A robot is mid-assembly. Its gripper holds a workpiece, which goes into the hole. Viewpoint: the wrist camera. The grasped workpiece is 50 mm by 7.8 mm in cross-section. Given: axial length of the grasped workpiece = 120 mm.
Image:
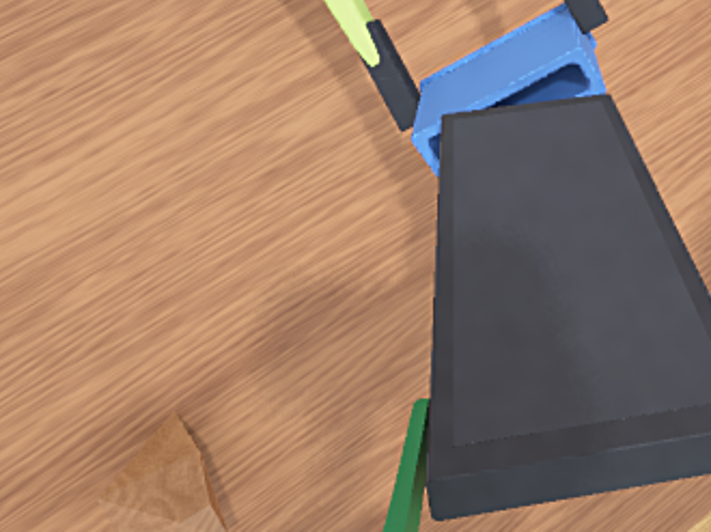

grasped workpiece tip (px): [527, 115]
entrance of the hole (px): [508, 115]
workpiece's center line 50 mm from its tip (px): [547, 206]
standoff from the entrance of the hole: 8.1 mm
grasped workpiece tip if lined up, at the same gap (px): [508, 127]
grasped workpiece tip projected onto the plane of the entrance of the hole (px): [527, 103]
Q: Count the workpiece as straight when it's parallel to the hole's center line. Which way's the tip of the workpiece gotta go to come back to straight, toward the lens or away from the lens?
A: Toward
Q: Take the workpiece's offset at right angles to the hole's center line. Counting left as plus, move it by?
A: 5.8 mm
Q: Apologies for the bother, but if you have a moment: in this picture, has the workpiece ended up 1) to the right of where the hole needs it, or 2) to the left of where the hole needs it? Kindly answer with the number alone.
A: 1
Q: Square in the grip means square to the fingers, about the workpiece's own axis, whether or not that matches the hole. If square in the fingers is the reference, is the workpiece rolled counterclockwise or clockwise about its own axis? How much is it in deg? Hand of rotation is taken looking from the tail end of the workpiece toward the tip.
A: 0°
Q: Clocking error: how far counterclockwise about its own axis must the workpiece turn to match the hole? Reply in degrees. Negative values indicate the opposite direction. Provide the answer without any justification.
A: 24
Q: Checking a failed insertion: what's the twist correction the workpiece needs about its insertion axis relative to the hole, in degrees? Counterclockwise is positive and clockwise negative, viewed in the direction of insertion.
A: 24°
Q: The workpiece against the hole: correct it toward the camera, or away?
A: away
